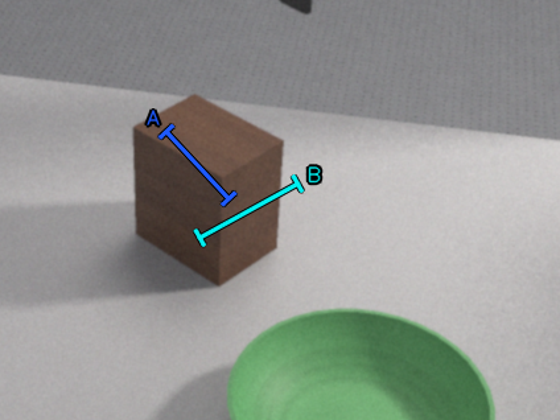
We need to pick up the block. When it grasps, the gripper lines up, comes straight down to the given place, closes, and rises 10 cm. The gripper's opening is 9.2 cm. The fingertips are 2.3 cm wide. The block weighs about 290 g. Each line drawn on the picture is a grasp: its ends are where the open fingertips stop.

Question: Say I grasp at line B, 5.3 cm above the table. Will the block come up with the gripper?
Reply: Yes.
